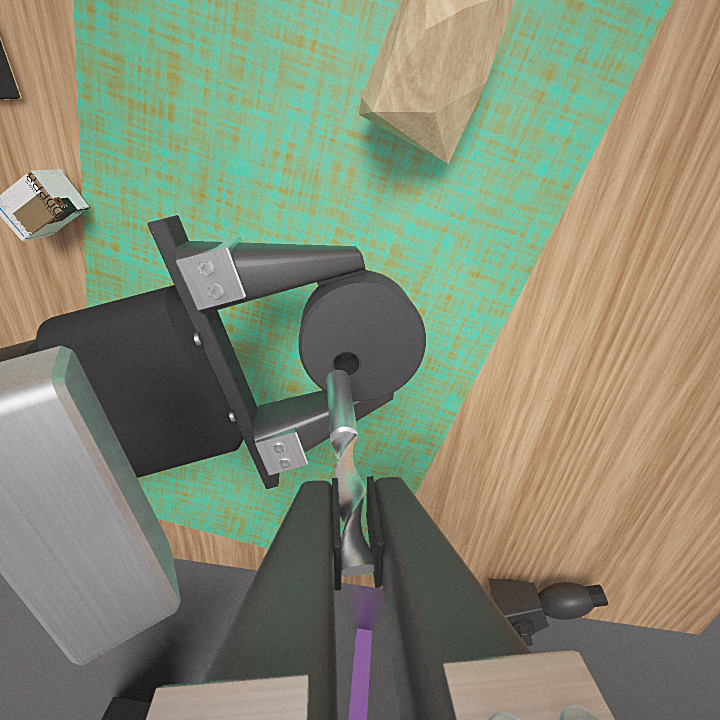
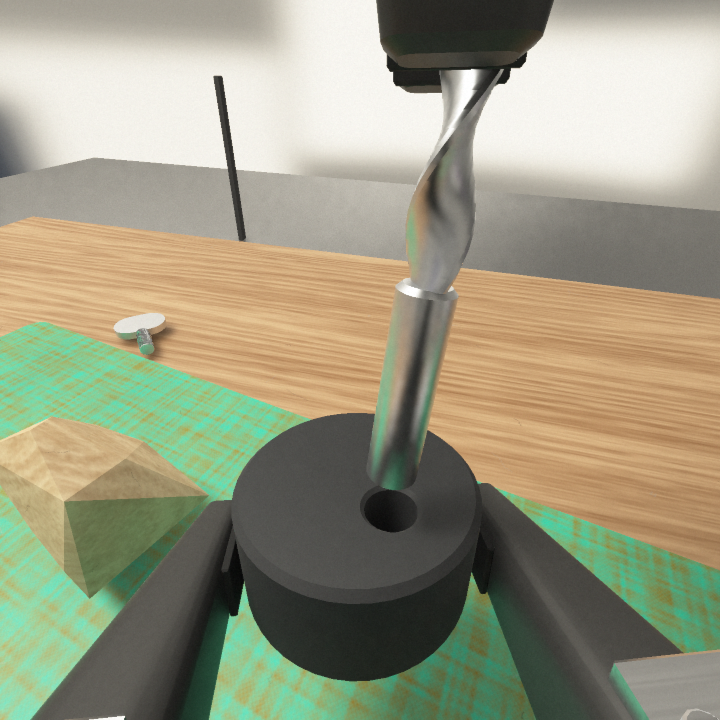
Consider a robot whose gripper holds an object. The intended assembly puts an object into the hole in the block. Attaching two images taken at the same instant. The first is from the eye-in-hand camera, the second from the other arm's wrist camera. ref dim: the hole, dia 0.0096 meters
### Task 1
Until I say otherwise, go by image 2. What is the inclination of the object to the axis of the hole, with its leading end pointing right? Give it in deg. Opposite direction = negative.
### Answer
-6

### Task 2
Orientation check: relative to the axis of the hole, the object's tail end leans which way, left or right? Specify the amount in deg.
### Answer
right, 6°

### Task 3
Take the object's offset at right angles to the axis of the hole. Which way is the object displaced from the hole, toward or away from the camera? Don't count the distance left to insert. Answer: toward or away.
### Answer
toward

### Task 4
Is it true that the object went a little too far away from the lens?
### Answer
No

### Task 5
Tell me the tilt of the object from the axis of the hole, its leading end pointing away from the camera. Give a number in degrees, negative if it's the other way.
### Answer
-1
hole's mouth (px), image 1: (346, 365)
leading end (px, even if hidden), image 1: (337, 378)
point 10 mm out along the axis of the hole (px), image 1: (348, 377)
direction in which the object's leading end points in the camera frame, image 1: [-0.11, -0.52, 0.85]
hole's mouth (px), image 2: (391, 506)
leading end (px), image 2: (390, 475)
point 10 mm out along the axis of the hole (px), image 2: (393, 463)
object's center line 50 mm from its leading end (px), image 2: (463, 103)
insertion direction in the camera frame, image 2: [0.00, 0.89, 0.45]
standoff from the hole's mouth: 10.5 mm
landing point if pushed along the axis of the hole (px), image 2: (388, 522)
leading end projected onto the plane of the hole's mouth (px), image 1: (337, 365)
